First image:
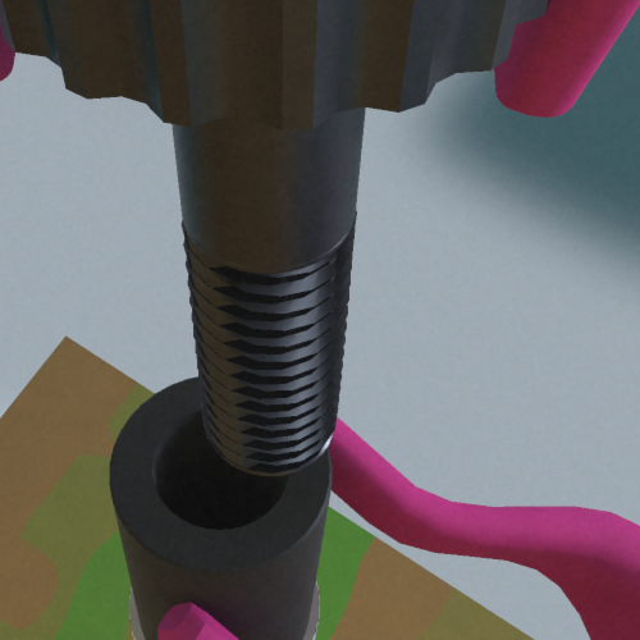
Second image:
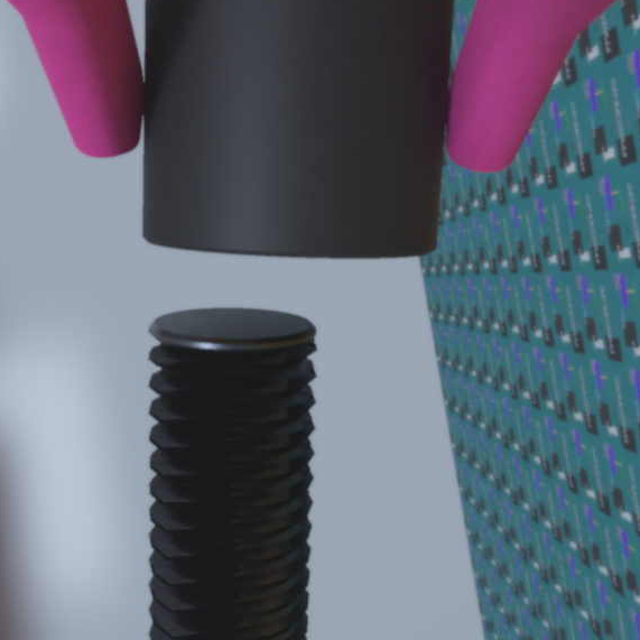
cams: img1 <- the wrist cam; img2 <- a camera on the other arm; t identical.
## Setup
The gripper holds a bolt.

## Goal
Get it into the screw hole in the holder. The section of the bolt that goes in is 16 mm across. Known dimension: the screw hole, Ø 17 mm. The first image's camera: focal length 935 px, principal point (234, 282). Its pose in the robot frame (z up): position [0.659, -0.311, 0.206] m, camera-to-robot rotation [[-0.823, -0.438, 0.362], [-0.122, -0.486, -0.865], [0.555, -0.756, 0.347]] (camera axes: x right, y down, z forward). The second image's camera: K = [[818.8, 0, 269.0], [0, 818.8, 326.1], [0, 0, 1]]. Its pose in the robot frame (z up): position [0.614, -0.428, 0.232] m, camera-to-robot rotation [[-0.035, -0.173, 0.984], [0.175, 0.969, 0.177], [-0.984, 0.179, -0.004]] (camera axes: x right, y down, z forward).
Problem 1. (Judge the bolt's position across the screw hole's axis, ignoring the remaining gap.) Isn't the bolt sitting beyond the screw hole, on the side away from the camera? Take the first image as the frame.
Yes
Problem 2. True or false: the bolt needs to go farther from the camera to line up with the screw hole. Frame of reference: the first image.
False
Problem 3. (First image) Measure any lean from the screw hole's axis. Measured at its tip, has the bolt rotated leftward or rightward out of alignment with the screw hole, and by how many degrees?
Rightward, 1.8°
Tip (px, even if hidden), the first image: (270, 421)
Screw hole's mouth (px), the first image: (220, 465)
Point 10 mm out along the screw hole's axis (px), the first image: (219, 423)
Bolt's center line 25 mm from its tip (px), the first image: (268, 289)
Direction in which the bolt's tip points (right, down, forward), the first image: [0.03, 0.64, 0.77]
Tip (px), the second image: (233, 321)
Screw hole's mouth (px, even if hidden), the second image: (288, 245)
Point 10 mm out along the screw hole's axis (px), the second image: (284, 347)
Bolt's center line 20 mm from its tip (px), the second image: (230, 523)
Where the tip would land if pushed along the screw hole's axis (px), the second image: (235, 246)
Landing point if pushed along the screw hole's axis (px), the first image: (268, 450)
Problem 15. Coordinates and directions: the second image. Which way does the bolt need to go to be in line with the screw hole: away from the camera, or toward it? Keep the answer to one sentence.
It needs to go away from the camera.
